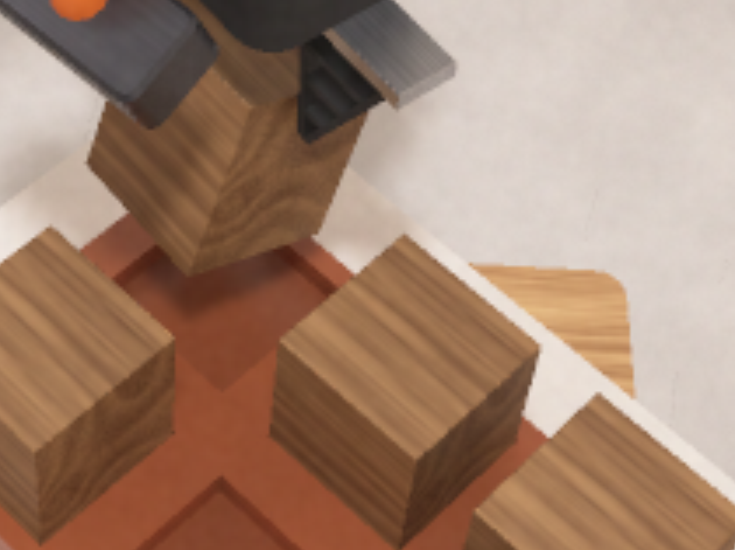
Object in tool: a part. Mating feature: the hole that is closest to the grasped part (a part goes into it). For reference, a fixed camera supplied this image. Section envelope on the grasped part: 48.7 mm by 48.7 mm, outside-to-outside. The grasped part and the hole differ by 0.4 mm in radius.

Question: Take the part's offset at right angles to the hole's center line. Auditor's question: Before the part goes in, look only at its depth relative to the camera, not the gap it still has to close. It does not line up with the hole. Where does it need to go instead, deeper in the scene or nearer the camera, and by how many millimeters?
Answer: Nearer the camera, 8.0 mm
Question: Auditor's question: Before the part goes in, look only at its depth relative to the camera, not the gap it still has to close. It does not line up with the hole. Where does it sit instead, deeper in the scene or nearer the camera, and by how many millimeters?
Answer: Deeper in the scene, 8.0 mm
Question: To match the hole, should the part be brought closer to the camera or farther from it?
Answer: Closer
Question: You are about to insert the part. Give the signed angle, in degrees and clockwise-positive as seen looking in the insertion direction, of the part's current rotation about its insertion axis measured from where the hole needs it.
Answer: +8.4°
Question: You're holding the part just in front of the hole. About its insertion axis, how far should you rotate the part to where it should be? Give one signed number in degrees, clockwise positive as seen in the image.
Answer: -8.4°
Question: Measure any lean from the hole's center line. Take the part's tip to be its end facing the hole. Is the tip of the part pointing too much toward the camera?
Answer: Yes
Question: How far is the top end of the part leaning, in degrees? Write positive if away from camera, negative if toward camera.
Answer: +15.5°
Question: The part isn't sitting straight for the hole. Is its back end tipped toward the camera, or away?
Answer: Away
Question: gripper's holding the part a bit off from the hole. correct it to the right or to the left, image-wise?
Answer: to the right
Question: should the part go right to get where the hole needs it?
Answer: yes
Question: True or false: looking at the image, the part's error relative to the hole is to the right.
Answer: False
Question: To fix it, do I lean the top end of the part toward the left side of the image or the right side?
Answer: Left side
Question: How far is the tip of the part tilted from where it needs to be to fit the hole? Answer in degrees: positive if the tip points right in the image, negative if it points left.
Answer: -14.0°
